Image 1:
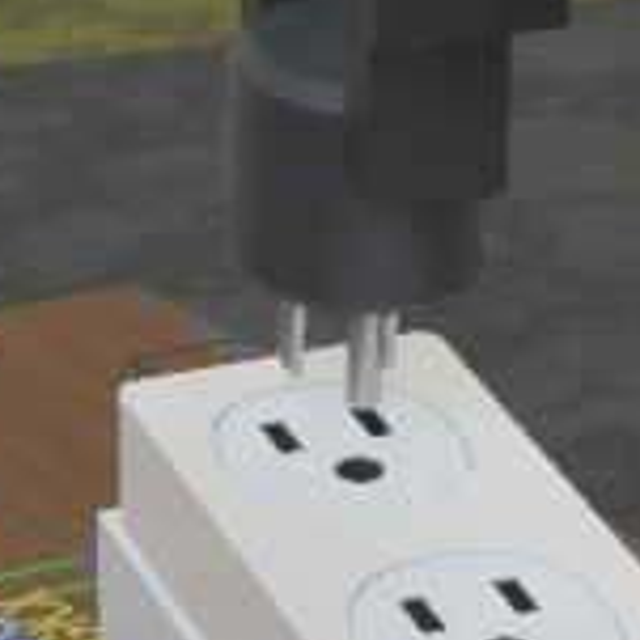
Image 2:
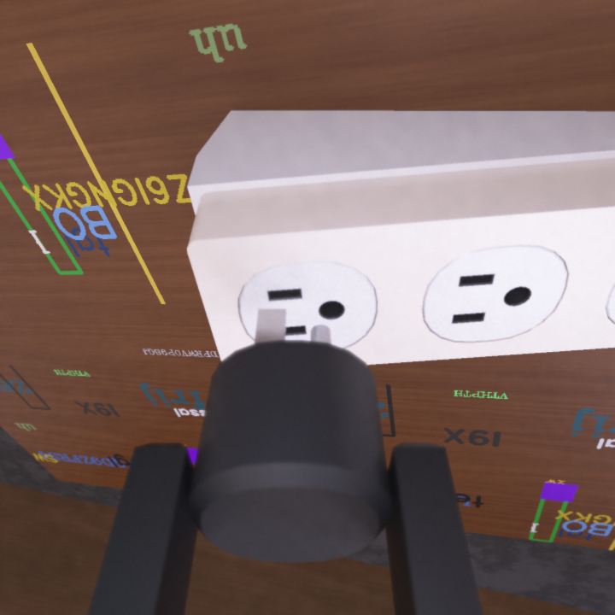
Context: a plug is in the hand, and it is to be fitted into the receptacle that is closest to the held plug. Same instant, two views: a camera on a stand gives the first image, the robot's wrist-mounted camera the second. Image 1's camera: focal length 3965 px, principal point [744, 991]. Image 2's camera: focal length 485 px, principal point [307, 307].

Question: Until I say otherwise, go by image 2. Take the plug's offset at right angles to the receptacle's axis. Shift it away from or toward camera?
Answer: Away

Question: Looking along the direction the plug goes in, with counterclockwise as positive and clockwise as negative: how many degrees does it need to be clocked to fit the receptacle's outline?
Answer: 4.5°

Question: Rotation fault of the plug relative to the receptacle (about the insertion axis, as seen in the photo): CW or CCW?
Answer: CW

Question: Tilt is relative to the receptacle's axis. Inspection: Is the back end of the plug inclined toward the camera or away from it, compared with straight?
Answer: The back end is inclined 2.2° toward the camera.

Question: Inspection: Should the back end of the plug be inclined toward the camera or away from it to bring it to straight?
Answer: The back end should be inclined 2.2° away from the camera.

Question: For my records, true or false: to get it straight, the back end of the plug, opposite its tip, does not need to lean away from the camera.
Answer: False

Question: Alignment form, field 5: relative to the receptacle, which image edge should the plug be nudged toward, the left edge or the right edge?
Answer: Right edge

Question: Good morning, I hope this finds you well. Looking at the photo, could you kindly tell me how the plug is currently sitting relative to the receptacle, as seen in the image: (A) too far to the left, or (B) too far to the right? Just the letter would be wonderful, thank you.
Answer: A

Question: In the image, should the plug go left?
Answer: No
